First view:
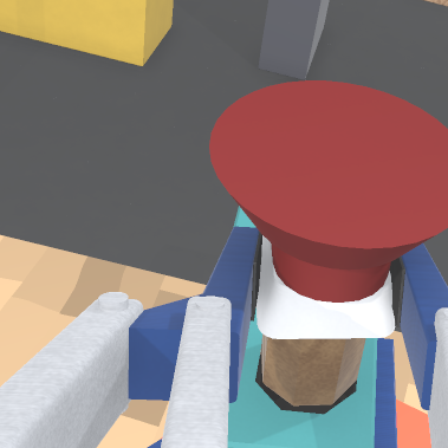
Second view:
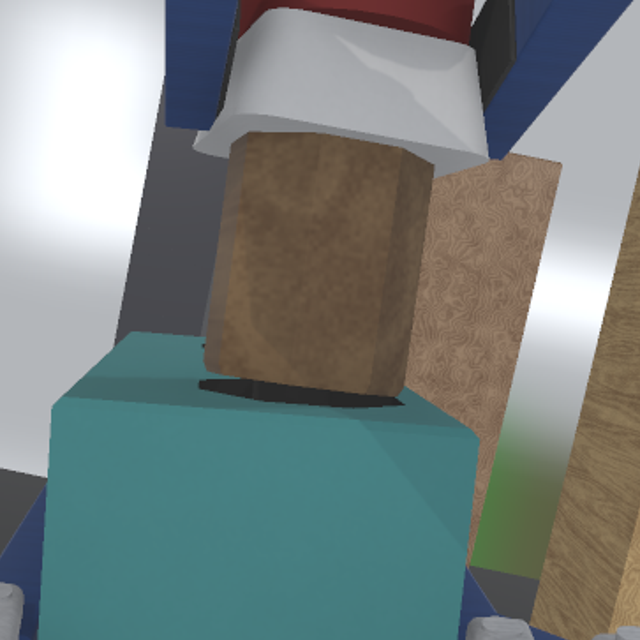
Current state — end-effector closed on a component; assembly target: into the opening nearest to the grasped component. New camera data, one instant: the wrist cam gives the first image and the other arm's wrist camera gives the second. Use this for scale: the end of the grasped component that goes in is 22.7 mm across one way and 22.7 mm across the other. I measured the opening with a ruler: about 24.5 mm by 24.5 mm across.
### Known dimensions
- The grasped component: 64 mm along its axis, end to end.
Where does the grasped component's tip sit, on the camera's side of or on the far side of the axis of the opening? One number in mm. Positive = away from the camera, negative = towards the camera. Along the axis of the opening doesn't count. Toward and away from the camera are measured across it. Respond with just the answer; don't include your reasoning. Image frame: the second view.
-0.8

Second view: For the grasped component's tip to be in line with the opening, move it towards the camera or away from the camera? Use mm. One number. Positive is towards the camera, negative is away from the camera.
-0.8

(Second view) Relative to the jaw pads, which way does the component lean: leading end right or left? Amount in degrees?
3° left

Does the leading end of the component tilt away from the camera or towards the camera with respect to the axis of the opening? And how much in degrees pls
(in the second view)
4° towards

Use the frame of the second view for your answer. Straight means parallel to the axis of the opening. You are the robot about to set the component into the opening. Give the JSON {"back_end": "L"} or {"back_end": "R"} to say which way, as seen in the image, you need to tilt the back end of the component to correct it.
{"back_end": "L"}

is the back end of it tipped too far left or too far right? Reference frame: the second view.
right
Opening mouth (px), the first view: [307, 368]
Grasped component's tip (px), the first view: [307, 368]
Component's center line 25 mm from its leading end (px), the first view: [320, 294]
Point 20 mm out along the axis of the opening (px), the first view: [312, 315]
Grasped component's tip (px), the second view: [300, 383]
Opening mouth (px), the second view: [299, 392]
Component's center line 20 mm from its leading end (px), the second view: [323, 217]
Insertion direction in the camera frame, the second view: [-0.08, 0.99, 0.14]
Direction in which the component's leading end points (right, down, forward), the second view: [-0.13, 0.99, 0.06]
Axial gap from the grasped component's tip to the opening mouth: 1.1 mm
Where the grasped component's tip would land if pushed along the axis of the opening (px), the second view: [300, 392]
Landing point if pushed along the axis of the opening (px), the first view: [307, 371]

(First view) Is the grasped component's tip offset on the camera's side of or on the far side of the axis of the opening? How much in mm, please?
0.8 mm to the camera's side

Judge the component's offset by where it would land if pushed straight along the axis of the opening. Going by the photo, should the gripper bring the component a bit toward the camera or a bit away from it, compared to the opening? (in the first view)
A bit away from the camera, 0.8 mm.

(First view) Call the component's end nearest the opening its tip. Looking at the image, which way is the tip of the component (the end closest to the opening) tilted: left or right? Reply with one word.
left

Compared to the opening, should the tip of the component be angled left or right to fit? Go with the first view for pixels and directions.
Right.
